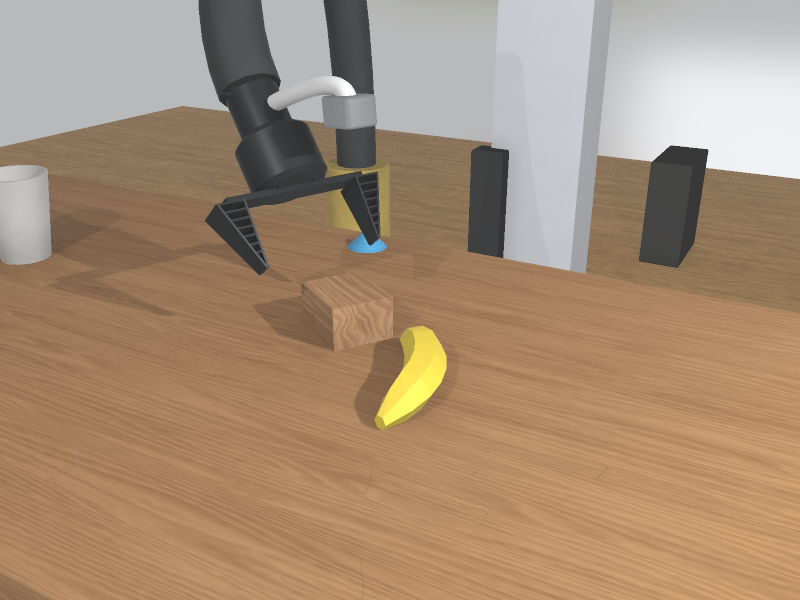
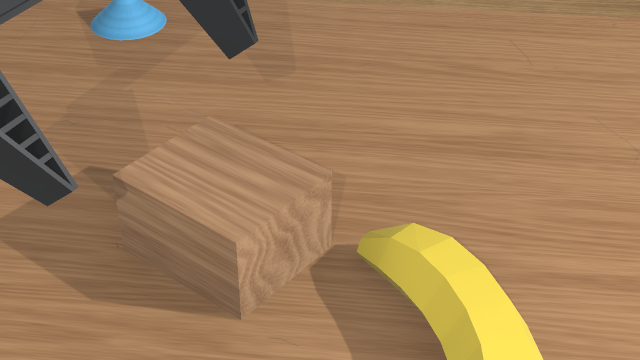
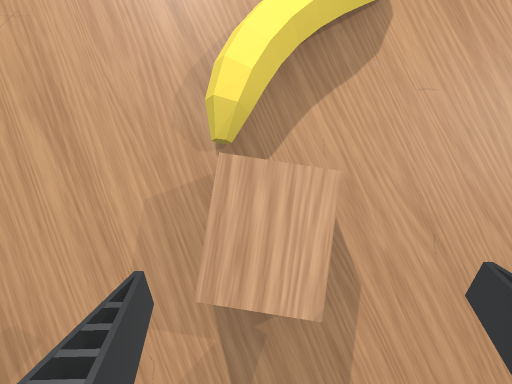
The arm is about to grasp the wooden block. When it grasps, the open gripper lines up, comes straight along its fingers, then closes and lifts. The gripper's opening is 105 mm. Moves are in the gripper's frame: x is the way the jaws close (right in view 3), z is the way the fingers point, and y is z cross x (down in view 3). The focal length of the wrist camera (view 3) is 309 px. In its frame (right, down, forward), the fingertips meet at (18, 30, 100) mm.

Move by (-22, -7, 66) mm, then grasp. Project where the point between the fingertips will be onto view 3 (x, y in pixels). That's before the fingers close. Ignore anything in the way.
(244, 167)

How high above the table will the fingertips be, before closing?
18 mm

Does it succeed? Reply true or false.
true

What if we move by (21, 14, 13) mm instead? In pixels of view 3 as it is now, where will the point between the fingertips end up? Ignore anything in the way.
(358, 279)

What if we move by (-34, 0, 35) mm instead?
(216, 217)

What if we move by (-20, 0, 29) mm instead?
(250, 227)

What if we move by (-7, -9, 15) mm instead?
(285, 232)

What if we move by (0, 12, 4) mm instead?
(306, 295)

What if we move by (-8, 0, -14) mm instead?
(290, 324)
